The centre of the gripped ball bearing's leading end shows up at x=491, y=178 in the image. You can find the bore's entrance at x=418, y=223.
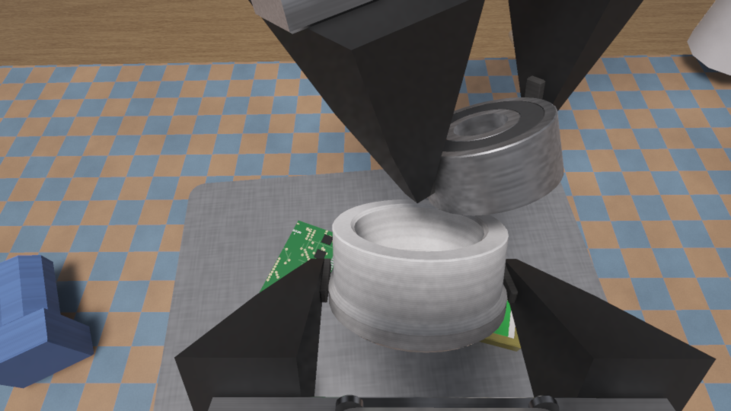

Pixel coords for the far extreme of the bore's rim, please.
x=423, y=204

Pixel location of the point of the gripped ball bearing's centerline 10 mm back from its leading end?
x=483, y=143

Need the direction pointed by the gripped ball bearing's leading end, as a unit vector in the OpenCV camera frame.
[0.31, 0.84, 0.44]

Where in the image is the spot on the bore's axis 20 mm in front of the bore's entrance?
x=421, y=150

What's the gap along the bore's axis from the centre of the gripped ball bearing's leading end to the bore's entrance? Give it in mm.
13 mm

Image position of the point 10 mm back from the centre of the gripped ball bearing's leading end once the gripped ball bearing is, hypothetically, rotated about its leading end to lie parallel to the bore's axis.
x=494, y=139

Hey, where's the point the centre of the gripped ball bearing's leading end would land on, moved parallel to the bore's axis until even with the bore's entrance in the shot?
x=486, y=226

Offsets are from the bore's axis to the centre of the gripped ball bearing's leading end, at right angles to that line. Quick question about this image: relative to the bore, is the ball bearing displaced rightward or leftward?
It's displaced rightward.

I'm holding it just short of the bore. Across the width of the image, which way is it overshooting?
To the right.

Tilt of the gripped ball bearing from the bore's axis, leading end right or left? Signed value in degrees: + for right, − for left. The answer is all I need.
16

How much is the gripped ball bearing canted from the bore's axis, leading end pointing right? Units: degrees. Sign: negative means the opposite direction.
16

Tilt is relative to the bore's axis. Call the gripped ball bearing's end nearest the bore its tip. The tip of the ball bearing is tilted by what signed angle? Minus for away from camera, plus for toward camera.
-14°

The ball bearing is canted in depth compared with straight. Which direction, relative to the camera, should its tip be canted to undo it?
Toward the camera
